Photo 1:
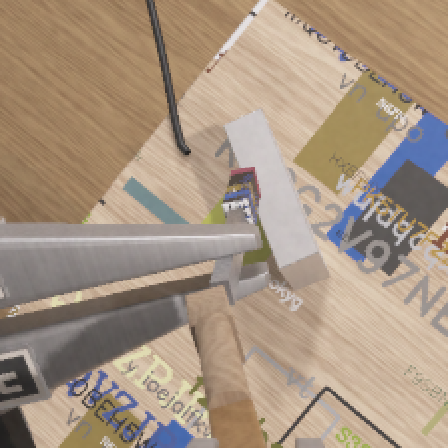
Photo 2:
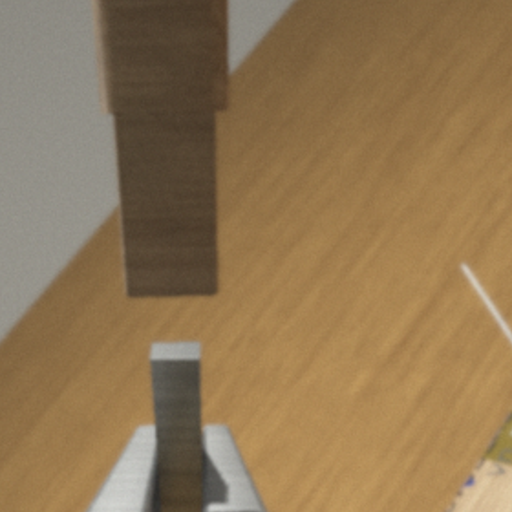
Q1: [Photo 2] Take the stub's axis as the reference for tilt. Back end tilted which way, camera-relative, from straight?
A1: Away from the camera.
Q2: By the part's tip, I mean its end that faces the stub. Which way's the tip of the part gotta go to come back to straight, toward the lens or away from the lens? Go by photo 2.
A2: Away
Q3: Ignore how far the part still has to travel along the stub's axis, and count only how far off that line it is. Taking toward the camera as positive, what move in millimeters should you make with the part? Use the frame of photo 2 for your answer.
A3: -1.9 mm
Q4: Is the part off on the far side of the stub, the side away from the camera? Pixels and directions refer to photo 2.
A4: No
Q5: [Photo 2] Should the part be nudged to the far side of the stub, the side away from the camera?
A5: Yes
